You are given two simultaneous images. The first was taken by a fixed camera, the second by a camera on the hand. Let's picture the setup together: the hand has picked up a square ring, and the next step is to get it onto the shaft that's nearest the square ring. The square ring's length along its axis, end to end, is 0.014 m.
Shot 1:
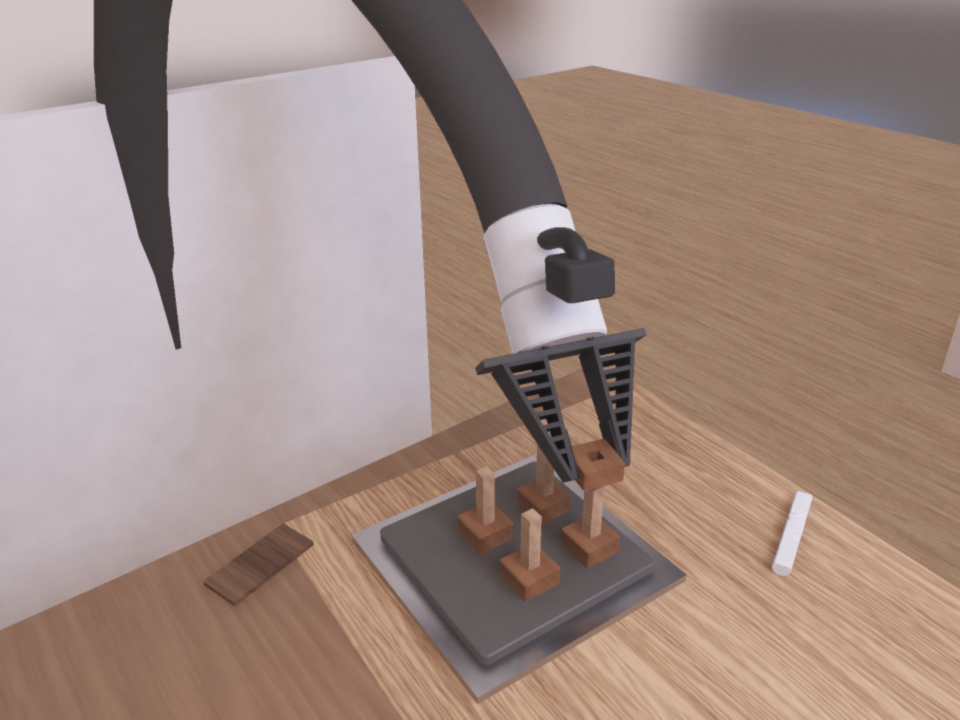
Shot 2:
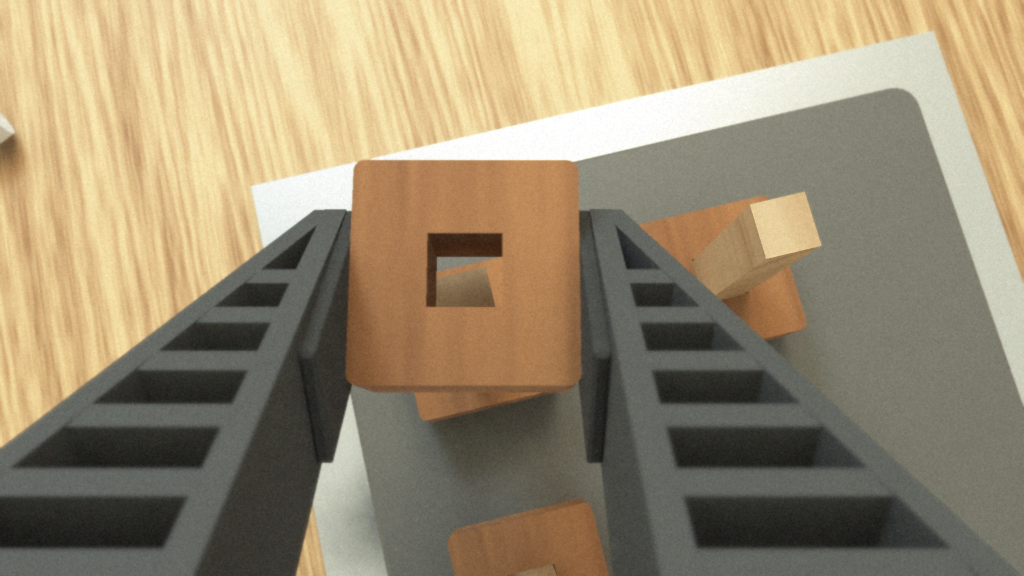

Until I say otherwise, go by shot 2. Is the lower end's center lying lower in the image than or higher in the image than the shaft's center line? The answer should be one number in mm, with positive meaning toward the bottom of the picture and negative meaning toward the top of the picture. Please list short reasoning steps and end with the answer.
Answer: Lower end at [470, 289], shaft at [463, 301]
Gap along the axis ≈ 10.9 mm
Pushed straight on, it lands at [473, 301]
Its miss has a component of 0.5 px toward the bottom of the picture
Scale that way ≈ 6.13 px/mm
Offset = 0.5 / 6.13 = 0.1 mm
Answer: +0.1
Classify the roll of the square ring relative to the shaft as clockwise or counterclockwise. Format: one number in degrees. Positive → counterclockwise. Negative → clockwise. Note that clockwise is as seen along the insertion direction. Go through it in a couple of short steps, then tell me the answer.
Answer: Across its lower end, its midline runs from [367, 289] to [572, 289]
Matched to the shaft, that would run from [370, 313] to [568, 266]
So it's rolled about 14° clockwise
Answer: -14
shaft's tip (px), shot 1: [594, 484]
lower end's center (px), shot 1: [593, 472]
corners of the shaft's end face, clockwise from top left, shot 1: [584, 483], [595, 478], [604, 486], [593, 491]
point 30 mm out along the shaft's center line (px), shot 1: [597, 449]
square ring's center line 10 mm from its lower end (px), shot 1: [594, 461]
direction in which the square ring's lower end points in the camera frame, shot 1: [0.01, 0.86, 0.51]
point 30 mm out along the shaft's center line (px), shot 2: [451, 262]
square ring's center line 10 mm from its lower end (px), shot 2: [466, 276]
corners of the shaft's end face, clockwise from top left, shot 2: [428, 280], [485, 266], [499, 322], [441, 336]
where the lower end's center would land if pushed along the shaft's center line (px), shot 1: [592, 485]
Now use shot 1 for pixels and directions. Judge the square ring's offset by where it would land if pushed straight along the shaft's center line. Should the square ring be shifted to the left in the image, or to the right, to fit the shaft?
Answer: It should be shifted to the right.
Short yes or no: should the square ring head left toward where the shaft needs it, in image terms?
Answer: No
